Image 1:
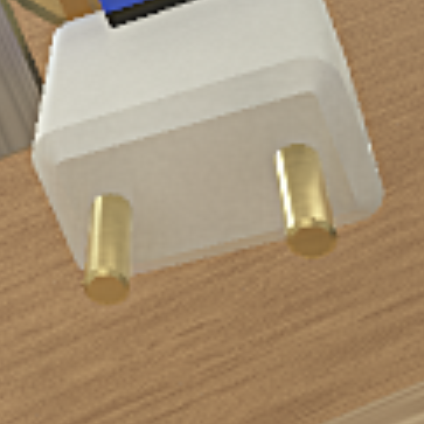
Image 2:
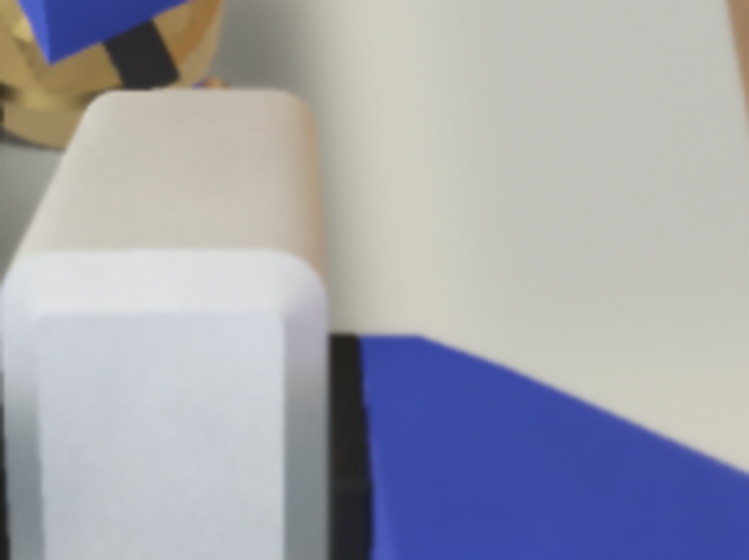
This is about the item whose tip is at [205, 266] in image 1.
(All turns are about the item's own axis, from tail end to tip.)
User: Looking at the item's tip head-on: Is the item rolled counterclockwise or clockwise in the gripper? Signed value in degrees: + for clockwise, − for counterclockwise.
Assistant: 0
